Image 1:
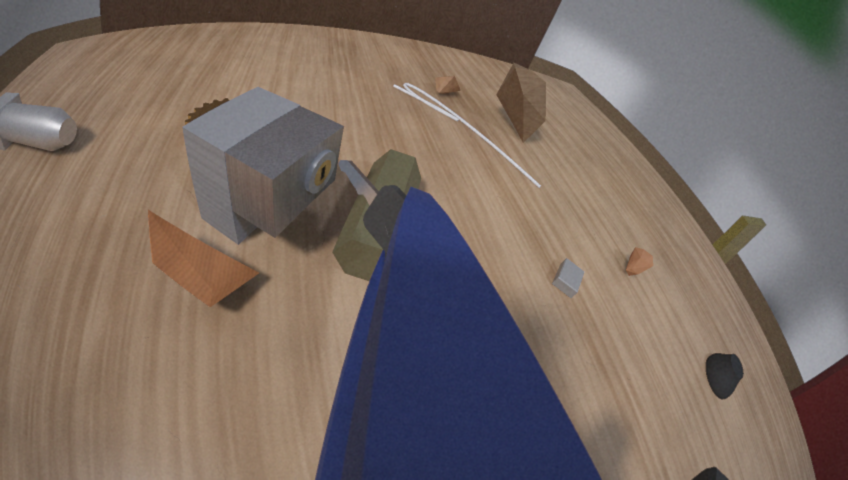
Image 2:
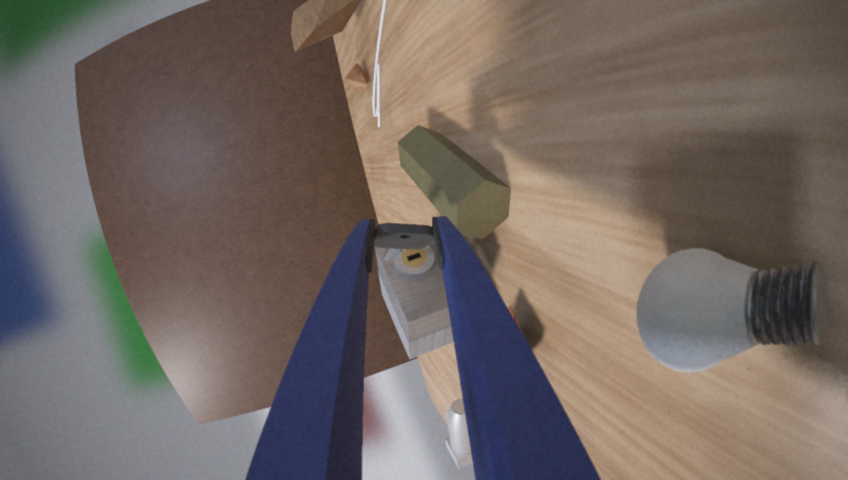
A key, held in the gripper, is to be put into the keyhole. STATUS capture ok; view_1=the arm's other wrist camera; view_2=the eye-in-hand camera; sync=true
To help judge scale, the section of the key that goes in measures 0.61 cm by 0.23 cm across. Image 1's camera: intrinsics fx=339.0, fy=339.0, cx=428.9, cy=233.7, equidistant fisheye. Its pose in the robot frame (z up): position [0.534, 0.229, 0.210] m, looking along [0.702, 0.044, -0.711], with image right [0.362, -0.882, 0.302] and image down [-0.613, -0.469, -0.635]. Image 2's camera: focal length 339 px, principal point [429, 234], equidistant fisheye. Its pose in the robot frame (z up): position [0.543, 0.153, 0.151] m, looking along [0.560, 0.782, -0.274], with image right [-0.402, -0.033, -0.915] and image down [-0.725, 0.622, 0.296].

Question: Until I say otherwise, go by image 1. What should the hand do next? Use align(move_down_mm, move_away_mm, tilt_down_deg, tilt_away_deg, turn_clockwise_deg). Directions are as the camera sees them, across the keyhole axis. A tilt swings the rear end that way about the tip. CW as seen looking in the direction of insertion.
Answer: align(7.4, 10.7, -18, 15, -19)
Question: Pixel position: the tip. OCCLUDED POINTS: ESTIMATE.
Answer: [341, 161]
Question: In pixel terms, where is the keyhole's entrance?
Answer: [322, 172]
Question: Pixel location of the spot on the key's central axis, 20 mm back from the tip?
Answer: [371, 196]
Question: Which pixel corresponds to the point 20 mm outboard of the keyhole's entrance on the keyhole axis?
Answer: [362, 193]
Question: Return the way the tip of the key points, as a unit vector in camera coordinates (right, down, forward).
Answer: [-0.65, -0.71, 0.27]
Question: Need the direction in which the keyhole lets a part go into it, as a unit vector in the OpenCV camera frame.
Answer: [-0.88, -0.47, 0.04]
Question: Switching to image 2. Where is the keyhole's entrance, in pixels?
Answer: [414, 256]
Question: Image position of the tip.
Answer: [389, 258]
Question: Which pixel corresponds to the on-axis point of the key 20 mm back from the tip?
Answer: [397, 246]
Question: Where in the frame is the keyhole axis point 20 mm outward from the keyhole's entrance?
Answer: [414, 230]
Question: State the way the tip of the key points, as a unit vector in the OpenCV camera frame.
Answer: [-0.25, 0.30, 0.92]
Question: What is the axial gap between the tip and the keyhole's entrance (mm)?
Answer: 9.3 mm
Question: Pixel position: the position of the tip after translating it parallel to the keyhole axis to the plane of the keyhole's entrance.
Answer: [391, 269]
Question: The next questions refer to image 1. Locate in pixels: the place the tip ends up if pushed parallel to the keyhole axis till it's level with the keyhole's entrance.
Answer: [322, 151]
